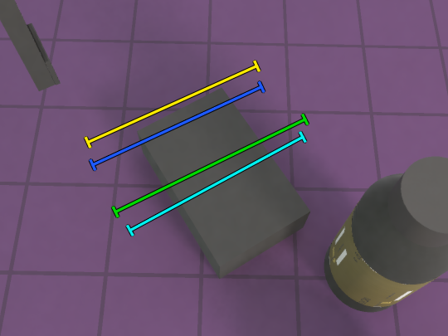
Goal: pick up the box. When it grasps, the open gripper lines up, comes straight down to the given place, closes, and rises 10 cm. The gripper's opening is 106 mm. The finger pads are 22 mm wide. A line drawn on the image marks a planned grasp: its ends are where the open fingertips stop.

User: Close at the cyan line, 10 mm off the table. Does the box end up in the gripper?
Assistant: Yes
